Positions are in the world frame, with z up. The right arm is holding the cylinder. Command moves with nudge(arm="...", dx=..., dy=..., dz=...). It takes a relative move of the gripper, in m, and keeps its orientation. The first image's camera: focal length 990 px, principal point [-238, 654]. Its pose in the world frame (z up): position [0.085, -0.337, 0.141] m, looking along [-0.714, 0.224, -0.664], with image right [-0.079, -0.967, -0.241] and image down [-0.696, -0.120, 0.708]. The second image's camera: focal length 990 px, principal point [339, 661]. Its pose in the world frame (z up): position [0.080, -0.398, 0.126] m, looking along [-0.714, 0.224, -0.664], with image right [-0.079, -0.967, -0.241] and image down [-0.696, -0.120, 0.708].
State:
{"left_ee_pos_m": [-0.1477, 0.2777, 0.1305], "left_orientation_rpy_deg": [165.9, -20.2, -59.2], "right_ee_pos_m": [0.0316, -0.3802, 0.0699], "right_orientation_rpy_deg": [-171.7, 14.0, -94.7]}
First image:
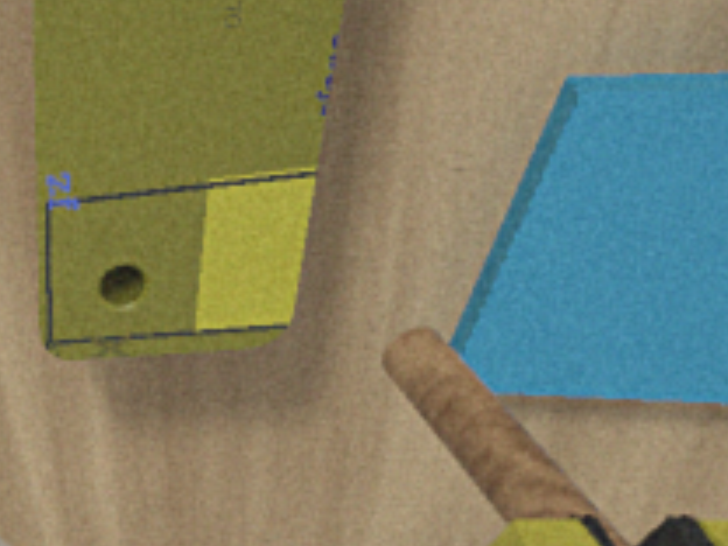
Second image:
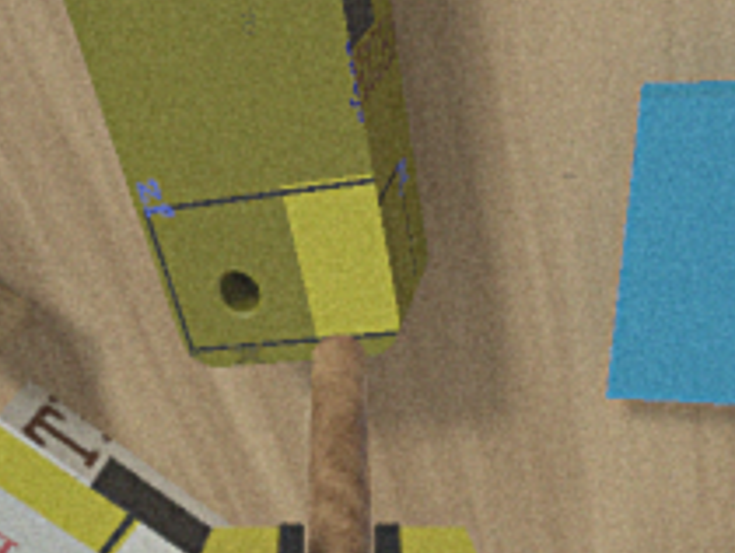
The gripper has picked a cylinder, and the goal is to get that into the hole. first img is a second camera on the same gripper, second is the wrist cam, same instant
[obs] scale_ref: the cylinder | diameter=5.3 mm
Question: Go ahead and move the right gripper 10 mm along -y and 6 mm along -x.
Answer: nudge(arm="right", dx=-0.0060, dy=-0.0100, dz=0.0000)

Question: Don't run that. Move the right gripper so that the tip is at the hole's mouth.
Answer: nudge(arm="right", dx=-0.0126, dy=0.0248, dz=-0.0378)
